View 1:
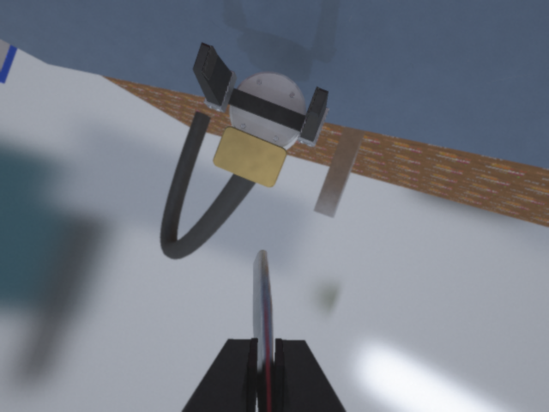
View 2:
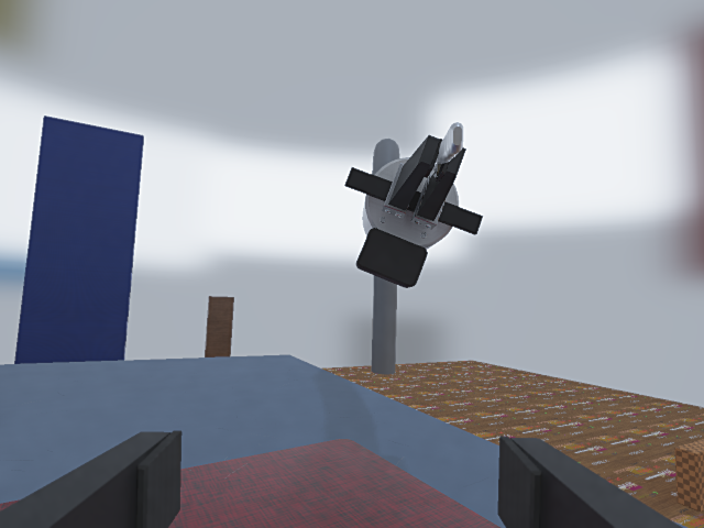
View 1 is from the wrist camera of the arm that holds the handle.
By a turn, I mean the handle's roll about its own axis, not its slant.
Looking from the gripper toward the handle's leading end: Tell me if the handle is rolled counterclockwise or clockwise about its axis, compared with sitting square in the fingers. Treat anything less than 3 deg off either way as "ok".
Clockwise
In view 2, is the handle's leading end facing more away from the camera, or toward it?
Toward
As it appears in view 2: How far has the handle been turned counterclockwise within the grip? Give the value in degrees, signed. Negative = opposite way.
21
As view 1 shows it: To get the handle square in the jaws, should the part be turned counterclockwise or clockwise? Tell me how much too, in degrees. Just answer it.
Counterclockwise, 21 deg
